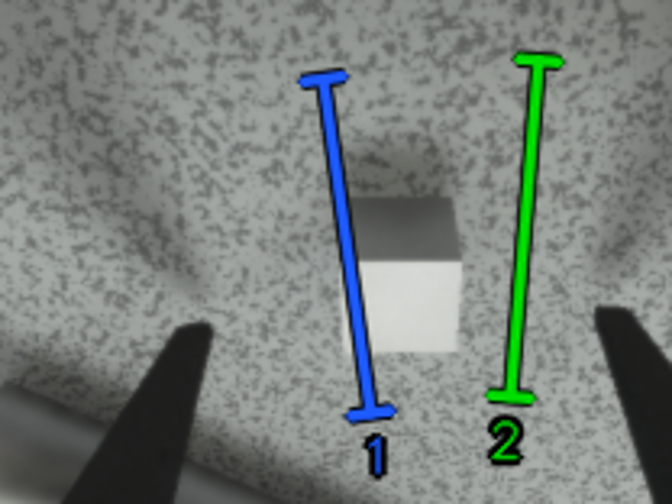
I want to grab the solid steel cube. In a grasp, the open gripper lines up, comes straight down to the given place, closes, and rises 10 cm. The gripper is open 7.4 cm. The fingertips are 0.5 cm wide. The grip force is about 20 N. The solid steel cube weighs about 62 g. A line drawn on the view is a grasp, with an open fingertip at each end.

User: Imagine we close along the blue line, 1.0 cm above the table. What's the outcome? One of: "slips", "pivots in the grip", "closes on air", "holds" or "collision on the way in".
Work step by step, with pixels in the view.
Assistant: Open fingertips: [323, 79] and [370, 413]
Way in: clear.
The fingers overlap it by 1.0 cm from their tips.
Width at the pads: 1.9 cm
Once gripped, the pads press on it head-on.
Weight: about 62 g
Center of mass: [399, 273], 0.9 cm horizontally from the middle of where it's gripped
The pads can hold that.
Answer: holds
